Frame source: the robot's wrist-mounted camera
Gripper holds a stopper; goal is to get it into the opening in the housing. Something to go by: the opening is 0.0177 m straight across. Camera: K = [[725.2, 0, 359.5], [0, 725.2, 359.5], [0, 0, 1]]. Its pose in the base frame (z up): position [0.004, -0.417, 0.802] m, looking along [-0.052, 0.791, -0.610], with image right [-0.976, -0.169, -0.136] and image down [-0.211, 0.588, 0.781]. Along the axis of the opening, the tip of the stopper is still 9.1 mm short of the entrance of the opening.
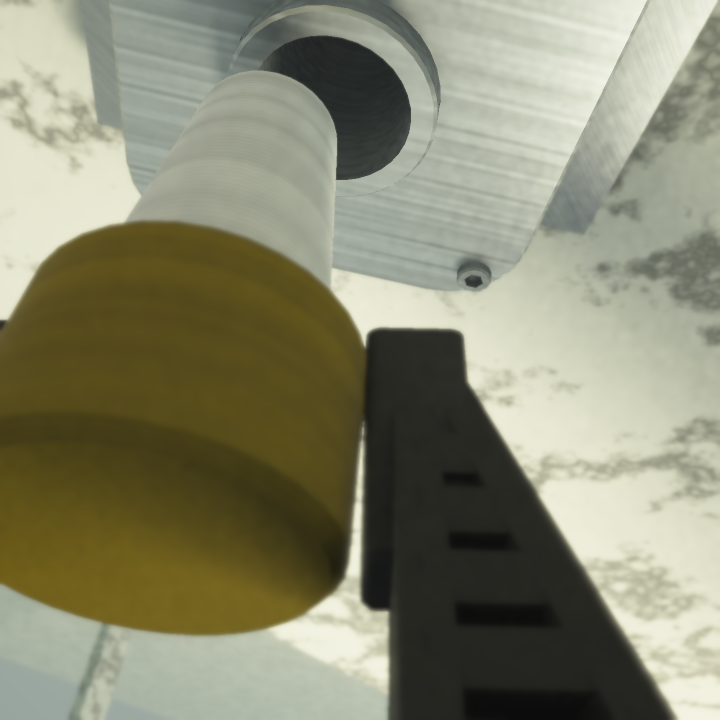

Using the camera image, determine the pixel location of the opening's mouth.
(330, 114)
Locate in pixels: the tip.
(267, 138)
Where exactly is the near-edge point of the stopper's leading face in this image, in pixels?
(285, 75)
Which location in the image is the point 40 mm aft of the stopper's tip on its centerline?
(161, 479)
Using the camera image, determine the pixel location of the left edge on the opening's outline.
(252, 84)
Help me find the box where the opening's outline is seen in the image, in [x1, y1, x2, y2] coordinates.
[250, 36, 410, 179]
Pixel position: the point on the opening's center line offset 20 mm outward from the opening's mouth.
(295, 238)
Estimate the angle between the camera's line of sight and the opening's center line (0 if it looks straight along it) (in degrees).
34.7 degrees
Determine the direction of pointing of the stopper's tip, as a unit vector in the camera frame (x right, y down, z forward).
[0.08, -0.73, 0.67]
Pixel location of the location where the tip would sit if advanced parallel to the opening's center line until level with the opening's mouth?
(285, 88)
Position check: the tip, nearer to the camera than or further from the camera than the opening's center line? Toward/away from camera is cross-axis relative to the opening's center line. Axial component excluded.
nearer
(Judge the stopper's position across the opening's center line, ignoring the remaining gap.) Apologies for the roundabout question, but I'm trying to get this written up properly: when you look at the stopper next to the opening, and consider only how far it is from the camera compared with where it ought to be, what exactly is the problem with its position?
It's too close to the camera
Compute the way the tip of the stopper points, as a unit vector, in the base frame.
[0.04, 0.09, -1.00]
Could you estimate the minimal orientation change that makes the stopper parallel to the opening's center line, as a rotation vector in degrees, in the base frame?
[-5, 3, 0]
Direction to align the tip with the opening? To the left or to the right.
right
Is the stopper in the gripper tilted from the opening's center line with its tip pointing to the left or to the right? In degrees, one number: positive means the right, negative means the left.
-1.7
